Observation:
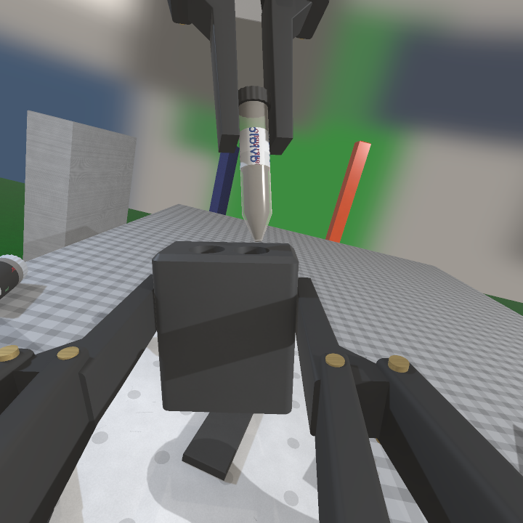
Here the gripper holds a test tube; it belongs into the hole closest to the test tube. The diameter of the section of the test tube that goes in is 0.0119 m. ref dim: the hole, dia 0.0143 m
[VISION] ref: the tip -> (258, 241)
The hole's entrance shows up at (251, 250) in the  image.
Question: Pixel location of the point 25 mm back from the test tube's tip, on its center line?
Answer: (255, 178)
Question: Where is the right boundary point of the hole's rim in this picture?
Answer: (269, 250)
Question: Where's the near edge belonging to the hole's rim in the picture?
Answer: (251, 254)
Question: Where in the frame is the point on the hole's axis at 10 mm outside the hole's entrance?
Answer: (251, 224)
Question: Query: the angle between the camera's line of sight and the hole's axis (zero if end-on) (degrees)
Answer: 77
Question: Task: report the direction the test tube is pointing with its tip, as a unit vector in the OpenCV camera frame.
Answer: [0.04, 1.00, -0.04]
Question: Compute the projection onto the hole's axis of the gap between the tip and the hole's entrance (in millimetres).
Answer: 2.9
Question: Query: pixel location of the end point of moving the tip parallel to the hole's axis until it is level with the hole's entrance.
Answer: (257, 248)
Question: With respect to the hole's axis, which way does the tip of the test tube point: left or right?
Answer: Right
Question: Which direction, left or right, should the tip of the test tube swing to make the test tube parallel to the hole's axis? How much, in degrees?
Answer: 3 degrees left
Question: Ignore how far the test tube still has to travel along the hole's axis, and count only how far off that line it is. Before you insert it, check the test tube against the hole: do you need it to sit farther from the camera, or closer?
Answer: Closer
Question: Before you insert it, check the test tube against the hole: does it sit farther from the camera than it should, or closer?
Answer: Farther
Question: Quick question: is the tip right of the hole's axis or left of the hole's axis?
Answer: Right
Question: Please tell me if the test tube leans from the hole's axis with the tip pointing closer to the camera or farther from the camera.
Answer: Closer
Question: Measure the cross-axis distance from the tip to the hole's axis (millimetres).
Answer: 4.0
